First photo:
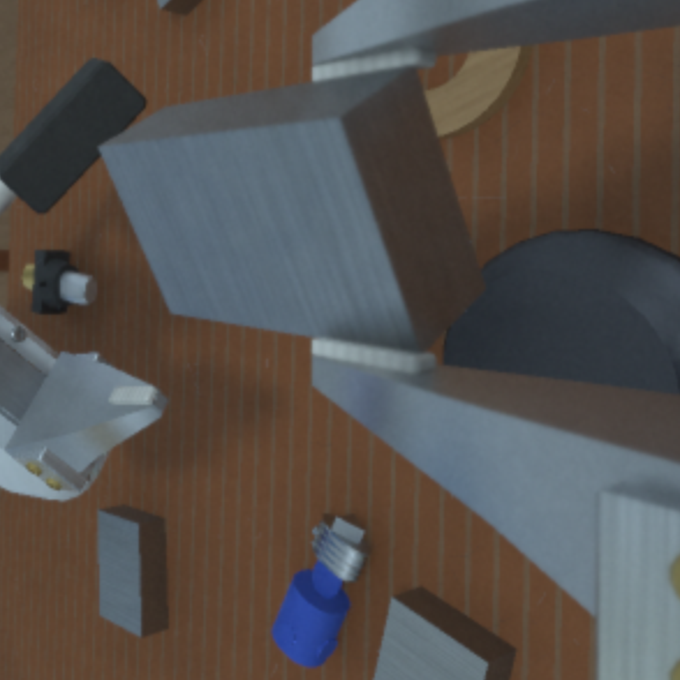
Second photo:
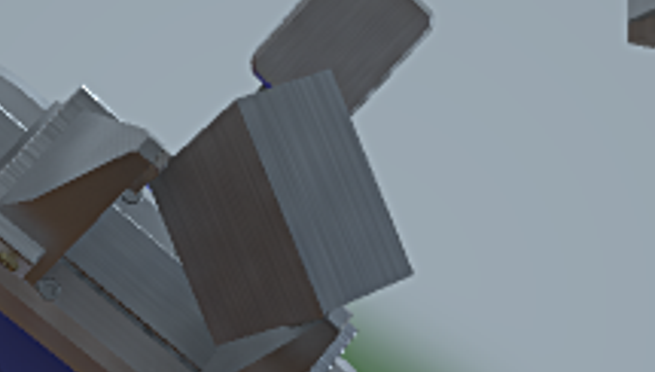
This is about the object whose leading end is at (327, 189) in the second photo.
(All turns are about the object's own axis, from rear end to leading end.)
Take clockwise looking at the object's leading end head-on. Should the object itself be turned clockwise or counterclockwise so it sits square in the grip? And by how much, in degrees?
Counterclockwise, 28.3°
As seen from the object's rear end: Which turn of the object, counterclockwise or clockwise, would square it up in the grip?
Clockwise
